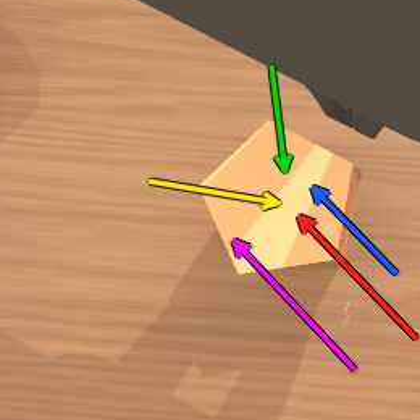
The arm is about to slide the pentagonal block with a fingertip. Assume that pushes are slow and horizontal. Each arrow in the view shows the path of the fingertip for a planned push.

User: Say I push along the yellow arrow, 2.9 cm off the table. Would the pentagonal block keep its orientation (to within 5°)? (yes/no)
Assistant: yes
